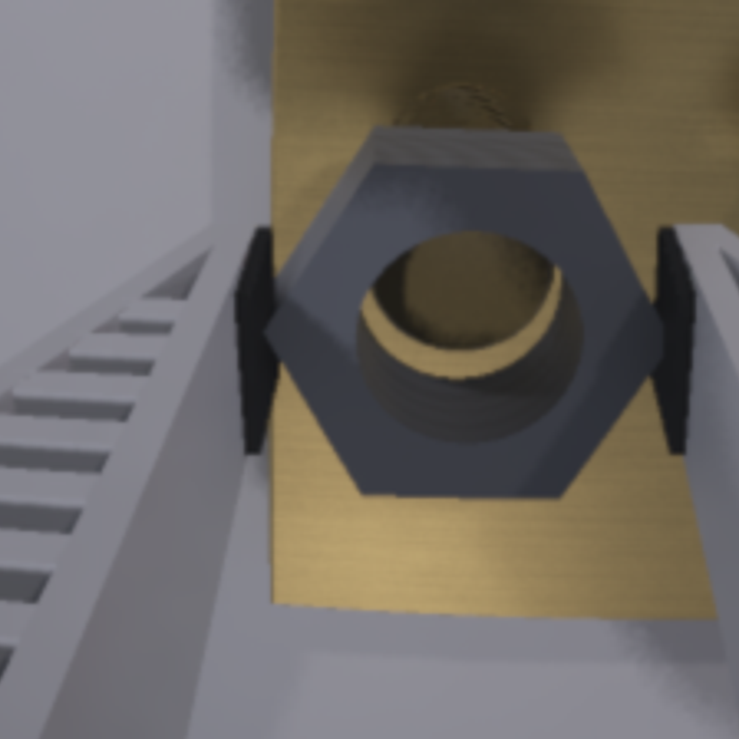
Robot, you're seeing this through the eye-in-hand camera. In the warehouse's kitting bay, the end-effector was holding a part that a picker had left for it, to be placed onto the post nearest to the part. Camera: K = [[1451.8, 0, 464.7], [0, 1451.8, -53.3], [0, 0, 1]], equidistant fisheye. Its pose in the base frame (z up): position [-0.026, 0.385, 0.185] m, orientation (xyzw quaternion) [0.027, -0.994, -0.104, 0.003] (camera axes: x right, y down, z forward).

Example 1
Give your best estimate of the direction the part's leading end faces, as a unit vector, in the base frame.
[0.05, 0.13, -0.99]

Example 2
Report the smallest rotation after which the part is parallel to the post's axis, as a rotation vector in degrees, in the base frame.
[-8, 3, 0]

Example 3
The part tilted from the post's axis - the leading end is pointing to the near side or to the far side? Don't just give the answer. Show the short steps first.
If it were straight, the part would be seen about 25° from end-on
It's seen about 18° from end-on
Its tail end leans 25 - 18 = 7° to the near side, so its leading end points to the far side
So: Far side

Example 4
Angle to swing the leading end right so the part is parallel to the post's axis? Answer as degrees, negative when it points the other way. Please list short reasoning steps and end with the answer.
Leading end at (459, 283)
10 mm back along its center line: (465, 315)
If it were straight, that would be at (459, 328)
The difference has a component of 6.1 px right
At about 10.6 px/mm, that's 6.1 / 10.6 = 0.6 mm
Its tail end leans asin(0.6 / 10) = 3° that way, so its leading end points left
So: 3
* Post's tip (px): (460, 272)
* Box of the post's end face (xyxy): [372, 191, 547, 349]
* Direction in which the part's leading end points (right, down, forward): [-0.06, -0.08, 1.00]
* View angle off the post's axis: 25°
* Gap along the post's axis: 2.7 mm
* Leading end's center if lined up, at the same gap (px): (460, 283)
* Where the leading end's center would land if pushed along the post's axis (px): (459, 272)
